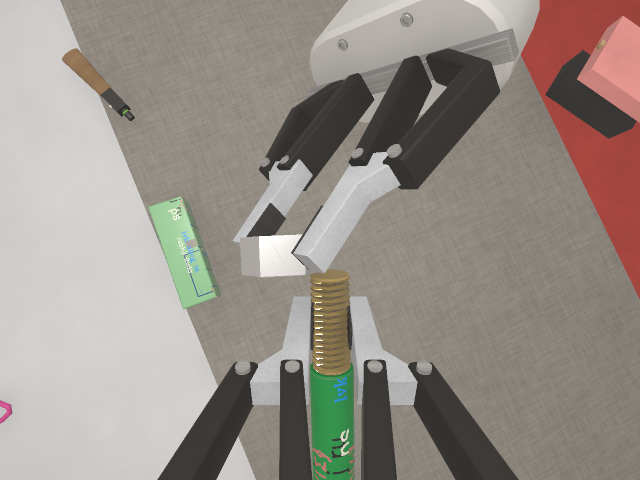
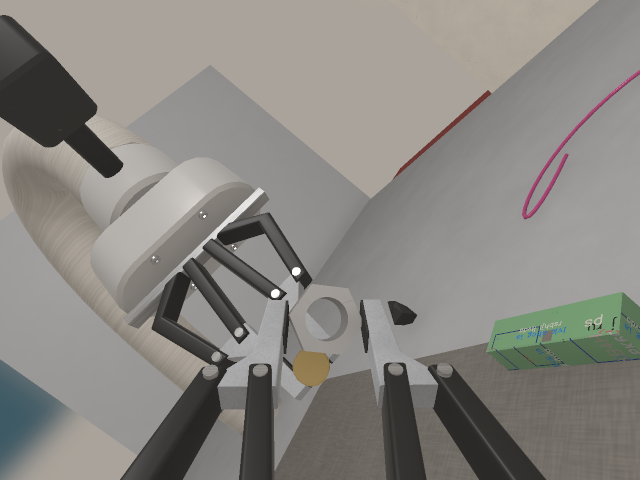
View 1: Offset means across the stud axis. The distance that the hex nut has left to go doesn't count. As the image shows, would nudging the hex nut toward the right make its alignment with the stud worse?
No
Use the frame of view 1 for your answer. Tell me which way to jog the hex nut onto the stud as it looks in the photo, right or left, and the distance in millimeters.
Right, 17.6 millimeters
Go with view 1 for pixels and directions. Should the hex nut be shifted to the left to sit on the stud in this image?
No
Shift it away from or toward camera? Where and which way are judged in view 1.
Away
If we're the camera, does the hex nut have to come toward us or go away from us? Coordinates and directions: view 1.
away from us
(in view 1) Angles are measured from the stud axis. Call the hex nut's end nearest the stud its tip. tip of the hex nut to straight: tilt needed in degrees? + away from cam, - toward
+10°
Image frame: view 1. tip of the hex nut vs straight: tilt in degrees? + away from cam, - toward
-10°
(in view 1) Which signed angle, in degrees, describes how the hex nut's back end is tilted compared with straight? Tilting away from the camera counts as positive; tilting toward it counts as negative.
+10°
